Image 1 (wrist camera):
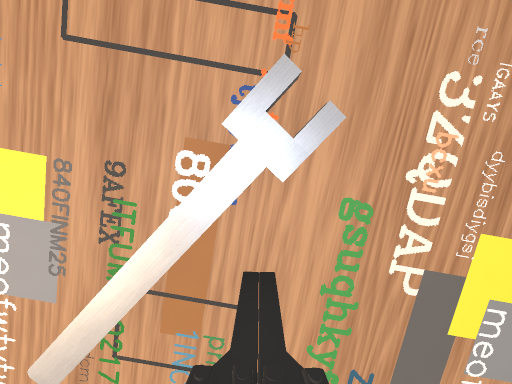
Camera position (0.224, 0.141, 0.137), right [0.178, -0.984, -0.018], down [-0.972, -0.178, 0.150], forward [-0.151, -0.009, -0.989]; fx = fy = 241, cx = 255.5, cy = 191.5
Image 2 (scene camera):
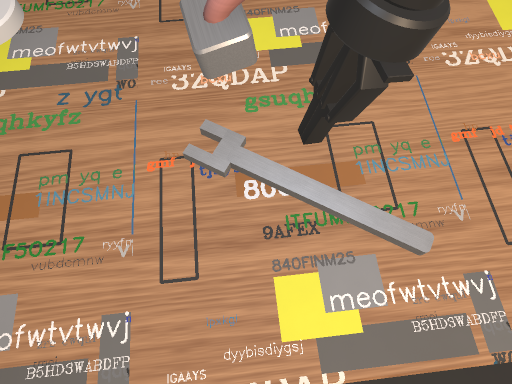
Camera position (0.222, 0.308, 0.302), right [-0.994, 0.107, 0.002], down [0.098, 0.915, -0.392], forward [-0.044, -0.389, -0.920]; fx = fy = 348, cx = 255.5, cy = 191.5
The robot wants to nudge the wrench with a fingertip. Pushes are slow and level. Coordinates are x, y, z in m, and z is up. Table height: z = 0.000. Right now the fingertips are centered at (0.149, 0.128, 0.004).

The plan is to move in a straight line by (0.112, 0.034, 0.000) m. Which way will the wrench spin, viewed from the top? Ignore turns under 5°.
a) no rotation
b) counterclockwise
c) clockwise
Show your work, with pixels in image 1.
The push goes from (258, 285) to (233, 77).
In image 1, it goes mostly up.
The center of mass is at (178, 233).
The push's line passes right of the center of mass.
Pushing up, right of the center of mass, turns it counterclockwise.
Answer: b

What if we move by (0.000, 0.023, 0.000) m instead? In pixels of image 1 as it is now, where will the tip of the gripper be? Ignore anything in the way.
(219, 278)

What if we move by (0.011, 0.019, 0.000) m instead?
(230, 262)

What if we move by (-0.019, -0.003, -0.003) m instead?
(258, 312)
